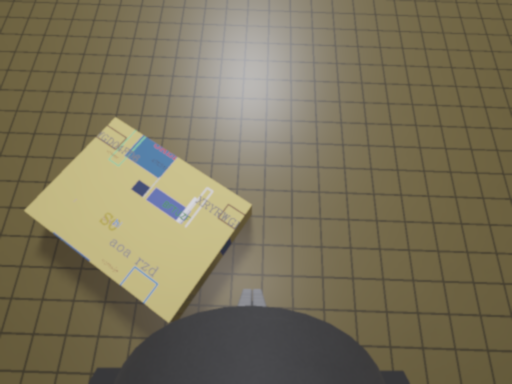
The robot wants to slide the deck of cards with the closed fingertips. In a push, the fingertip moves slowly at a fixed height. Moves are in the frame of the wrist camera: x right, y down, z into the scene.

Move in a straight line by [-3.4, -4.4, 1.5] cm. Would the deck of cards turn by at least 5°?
Yes

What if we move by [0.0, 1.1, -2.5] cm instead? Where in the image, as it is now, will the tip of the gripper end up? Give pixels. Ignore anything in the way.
[251, 348]

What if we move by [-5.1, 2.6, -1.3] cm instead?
[127, 371]
